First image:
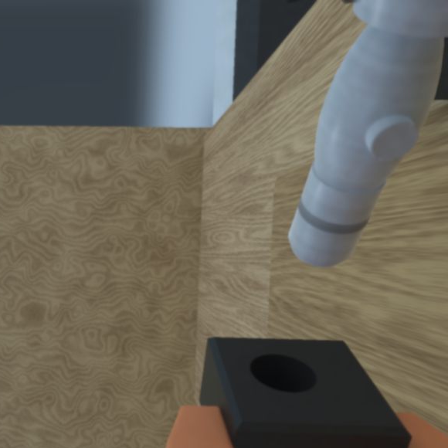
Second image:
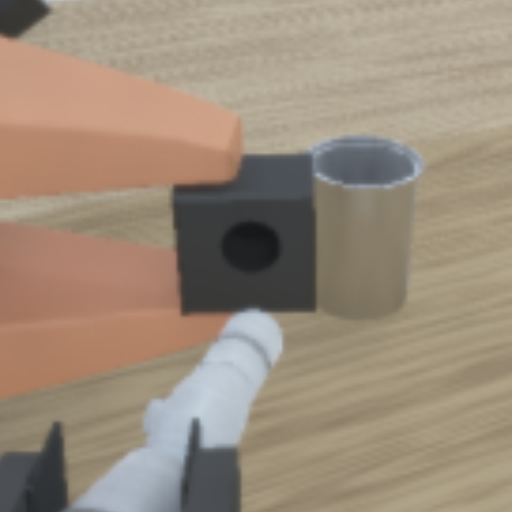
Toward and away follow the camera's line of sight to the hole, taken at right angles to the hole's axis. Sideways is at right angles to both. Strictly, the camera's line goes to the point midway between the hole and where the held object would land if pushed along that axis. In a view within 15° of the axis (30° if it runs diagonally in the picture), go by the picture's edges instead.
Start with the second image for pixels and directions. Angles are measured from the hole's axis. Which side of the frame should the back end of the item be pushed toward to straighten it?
Right
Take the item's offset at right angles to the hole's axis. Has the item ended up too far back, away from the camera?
Yes
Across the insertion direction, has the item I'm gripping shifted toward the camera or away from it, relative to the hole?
It has shifted away from the camera.
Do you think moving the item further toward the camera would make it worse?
No
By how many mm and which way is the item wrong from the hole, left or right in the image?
1.7 mm right
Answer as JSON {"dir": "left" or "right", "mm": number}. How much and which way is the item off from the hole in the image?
{"dir": "right", "mm": 1.7}
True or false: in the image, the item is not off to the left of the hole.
True
